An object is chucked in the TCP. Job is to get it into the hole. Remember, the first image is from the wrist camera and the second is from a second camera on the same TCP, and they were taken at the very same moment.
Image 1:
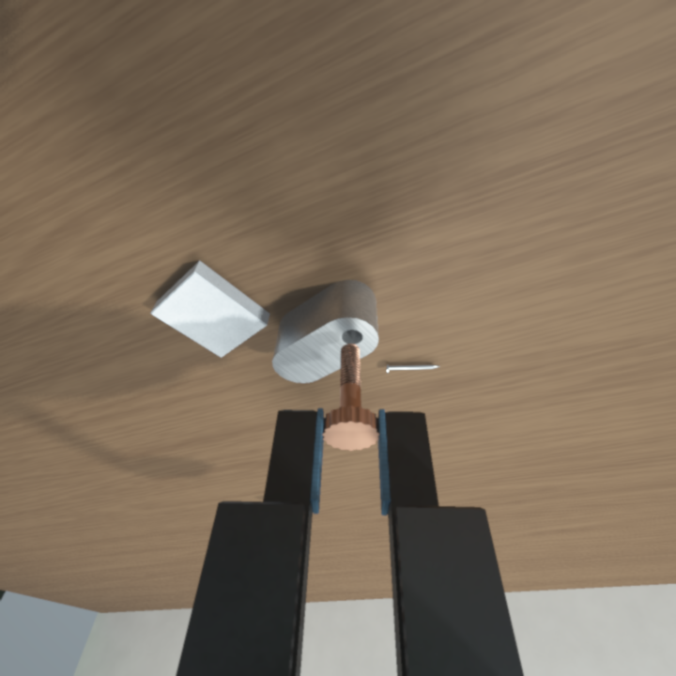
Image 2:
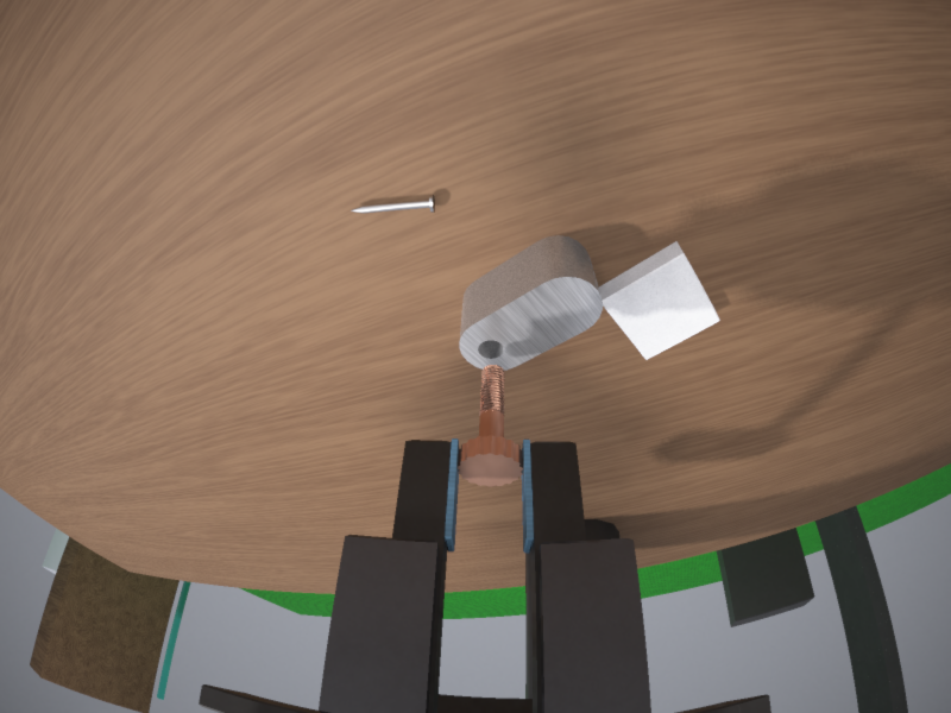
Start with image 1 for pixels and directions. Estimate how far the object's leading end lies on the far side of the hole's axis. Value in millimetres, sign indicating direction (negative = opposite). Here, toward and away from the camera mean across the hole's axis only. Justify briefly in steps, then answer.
Image 1: tip at x=350, y=349, hole at x=352, y=337
Image 2: tip at x=493, y=371, hole at x=490, y=349
Let g be the gap along the axis, d the offset away from image 1's camera, and s the offset to the right in image 1
s ≈ -0.9 mm
In image 1 it looks 5.1 mm out along the axis: 0.71 g + 0.7 d = 5.1
In image 2 it looks 7.7 mm out along the axis: 0.7 g - 0.71 d = 7.7
Solving: g = 9.1 mm, d = -1.9 mm
Answer: -1.9
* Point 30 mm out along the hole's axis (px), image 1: x=351, y=394
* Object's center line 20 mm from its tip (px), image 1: x=350, y=389
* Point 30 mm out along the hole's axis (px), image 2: x=490, y=417
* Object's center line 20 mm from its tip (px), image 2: x=491, y=417
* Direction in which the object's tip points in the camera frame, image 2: [0.05, -0.71, 0.71]
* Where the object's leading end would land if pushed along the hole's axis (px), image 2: x=493, y=353
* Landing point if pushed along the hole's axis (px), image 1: x=350, y=334
